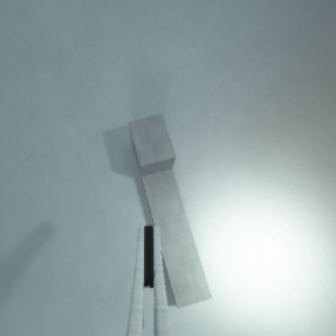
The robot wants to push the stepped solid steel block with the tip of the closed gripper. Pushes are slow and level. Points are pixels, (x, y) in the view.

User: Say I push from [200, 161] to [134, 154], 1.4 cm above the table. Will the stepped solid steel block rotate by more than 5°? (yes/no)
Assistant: yes

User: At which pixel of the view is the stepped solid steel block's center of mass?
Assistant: [161, 186]

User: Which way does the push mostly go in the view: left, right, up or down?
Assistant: left
